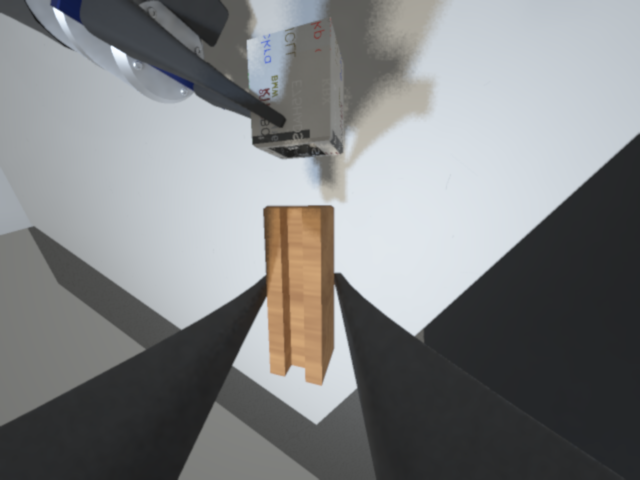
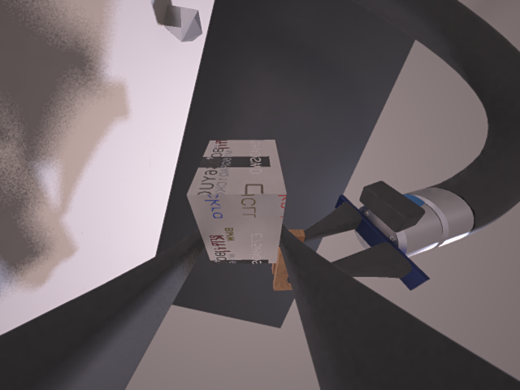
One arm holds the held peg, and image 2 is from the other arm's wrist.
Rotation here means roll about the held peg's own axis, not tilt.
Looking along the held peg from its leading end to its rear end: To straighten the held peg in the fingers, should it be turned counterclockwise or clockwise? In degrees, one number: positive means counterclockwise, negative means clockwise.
16.9
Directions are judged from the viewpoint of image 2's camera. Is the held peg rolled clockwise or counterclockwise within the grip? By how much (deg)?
16.9° clockwise
